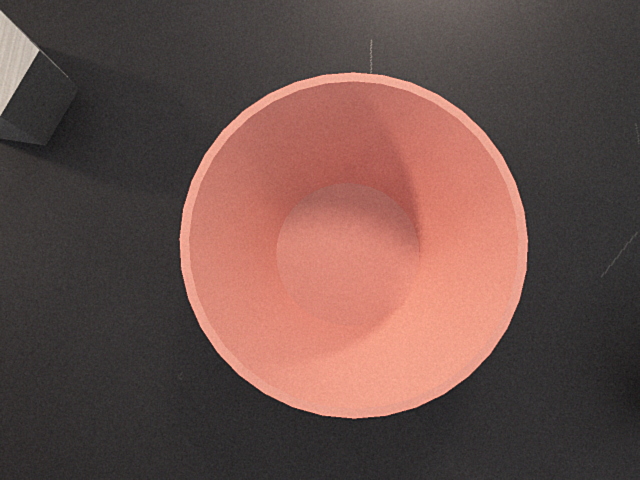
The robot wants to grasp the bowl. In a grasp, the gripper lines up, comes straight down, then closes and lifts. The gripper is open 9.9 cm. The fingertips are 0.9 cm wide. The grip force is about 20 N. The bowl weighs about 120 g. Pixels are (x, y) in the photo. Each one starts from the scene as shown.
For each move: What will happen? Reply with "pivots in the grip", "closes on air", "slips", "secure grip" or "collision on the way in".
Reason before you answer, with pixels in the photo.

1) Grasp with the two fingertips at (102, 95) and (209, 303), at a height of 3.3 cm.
Way in: a finger hits the bowl at (193, 306).
Answer: collision on the way in

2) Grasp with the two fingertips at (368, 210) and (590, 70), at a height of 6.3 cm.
Way in: clear.
Between the pads: nothing. They close 0.9 cm short of it.
Answer: closes on air
